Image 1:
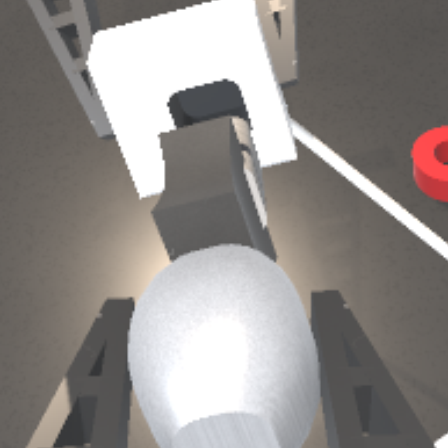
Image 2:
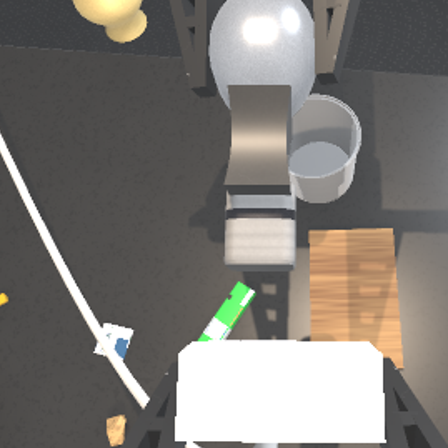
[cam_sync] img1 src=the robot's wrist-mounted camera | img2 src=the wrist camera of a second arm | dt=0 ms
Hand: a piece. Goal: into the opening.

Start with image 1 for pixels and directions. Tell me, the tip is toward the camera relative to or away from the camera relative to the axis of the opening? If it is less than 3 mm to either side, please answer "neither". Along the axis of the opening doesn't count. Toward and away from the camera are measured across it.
neither
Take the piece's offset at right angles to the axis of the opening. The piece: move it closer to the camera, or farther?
Farther
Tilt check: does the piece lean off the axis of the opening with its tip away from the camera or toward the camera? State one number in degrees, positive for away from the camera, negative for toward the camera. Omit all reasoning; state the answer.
0
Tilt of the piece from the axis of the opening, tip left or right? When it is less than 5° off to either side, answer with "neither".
neither
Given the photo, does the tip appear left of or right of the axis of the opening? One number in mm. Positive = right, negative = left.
1.6
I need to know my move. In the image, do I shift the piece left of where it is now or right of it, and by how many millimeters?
Left of it, 1.6 mm
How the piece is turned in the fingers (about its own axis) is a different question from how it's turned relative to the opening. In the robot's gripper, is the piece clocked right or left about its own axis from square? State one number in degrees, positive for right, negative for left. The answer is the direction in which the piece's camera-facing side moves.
-15
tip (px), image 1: (218, 152)
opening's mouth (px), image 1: (210, 116)
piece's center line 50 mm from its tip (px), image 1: (223, 322)
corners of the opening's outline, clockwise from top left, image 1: (163, 94), (236, 75), (256, 137), (185, 155)
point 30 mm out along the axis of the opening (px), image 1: (211, 192)
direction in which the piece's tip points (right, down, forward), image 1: [-0.03, -0.43, 0.90]
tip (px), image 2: (260, 267)
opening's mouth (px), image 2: (268, 341)
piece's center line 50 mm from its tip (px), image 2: (264, 79)
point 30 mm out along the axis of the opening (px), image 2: (269, 217)
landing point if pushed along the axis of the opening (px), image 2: (259, 341)
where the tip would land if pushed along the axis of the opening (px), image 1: (216, 111)
